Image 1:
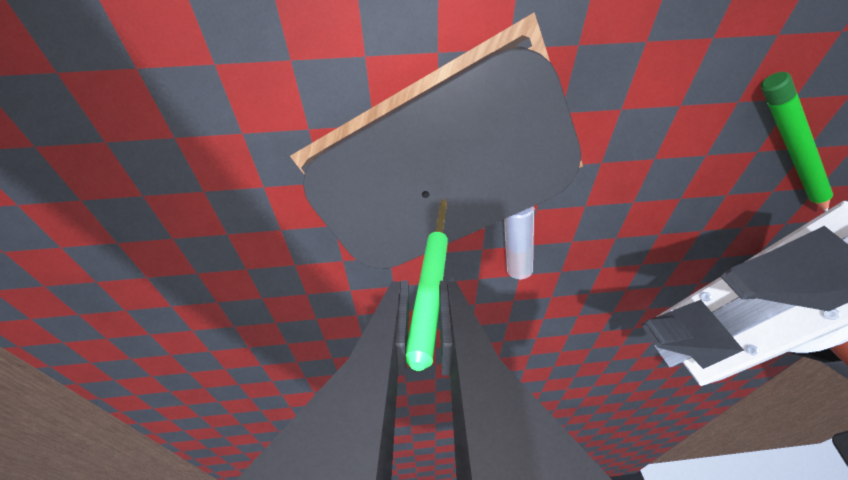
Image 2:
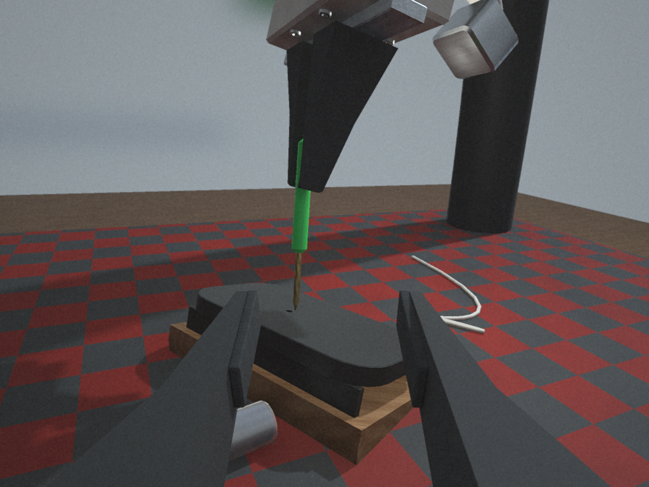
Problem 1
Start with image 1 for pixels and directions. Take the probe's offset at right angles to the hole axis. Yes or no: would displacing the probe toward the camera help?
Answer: Yes
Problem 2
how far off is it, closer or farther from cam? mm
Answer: farther, 0.7 mm
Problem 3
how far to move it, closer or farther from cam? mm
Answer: closer, 0.7 mm
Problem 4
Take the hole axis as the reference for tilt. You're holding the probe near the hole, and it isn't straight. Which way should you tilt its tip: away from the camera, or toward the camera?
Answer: away
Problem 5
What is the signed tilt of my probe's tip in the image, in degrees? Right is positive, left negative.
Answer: 8°
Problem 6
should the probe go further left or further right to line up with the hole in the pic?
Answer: further left
